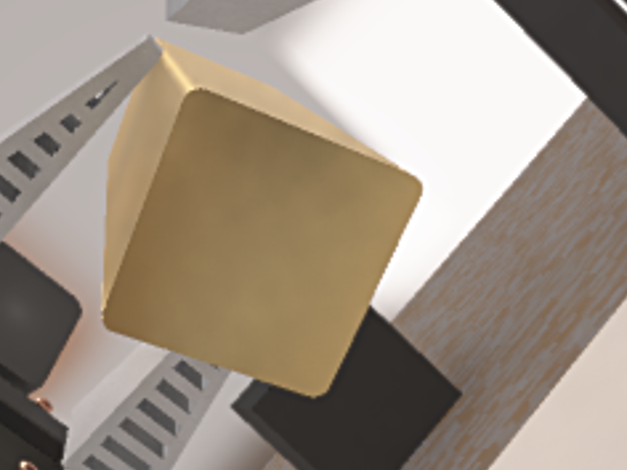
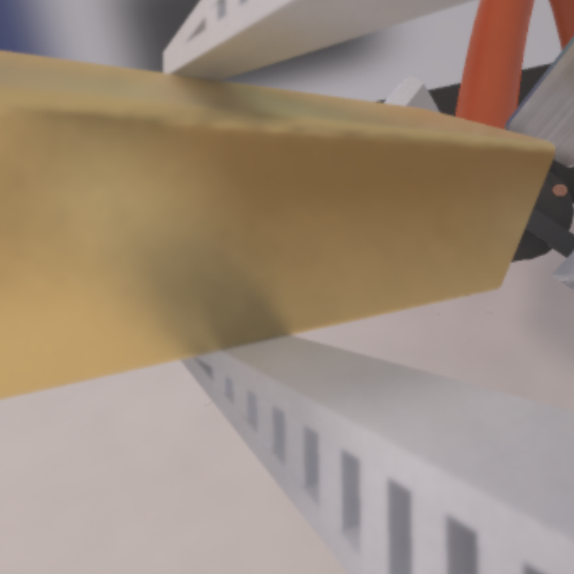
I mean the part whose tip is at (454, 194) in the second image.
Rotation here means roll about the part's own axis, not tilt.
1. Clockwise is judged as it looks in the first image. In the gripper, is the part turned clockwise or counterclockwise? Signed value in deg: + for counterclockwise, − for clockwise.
21
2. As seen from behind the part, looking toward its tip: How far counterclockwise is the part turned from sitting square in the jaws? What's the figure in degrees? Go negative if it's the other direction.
-21
